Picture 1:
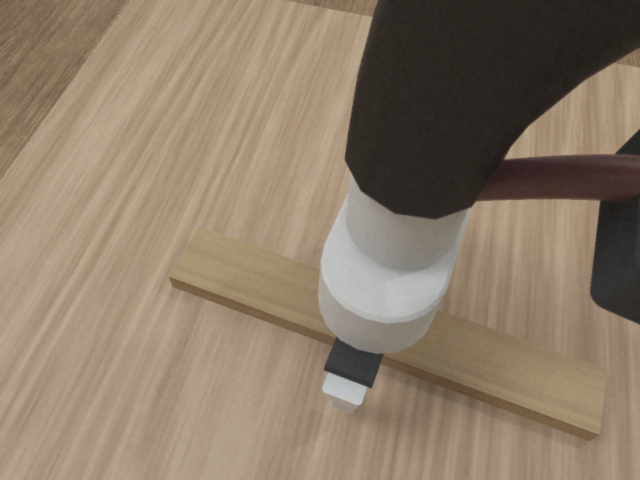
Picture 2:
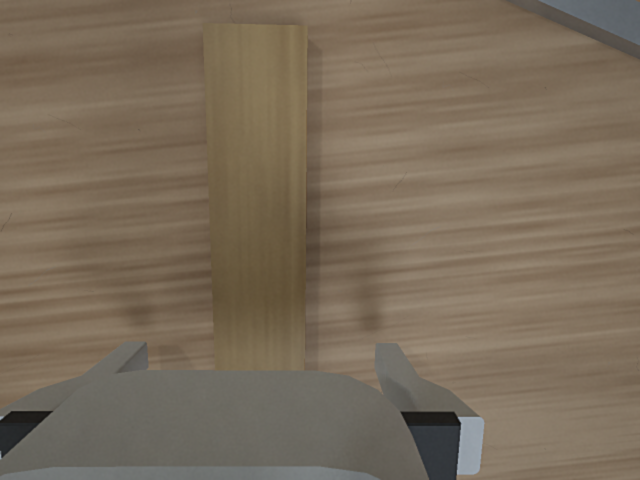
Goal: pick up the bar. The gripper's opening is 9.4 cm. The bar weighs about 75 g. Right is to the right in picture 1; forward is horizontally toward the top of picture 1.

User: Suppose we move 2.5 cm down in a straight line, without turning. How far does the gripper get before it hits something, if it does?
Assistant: About 1.9 cm
